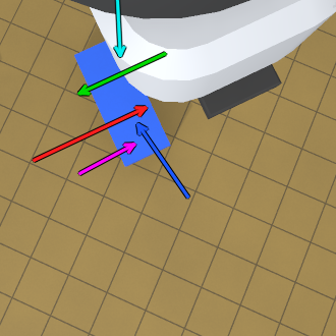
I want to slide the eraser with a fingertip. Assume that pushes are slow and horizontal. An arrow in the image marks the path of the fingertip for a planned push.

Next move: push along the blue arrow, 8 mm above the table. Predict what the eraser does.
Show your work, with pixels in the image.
The push goes from (187, 196) to (138, 124).
In the image, it goes mostly up.
The center of mass is at (122, 101).
The push's line passes through the center of mass.
Pushing up, through the center of mass, slides it with almost no turn.
Answer: It slides along with almost no turn.
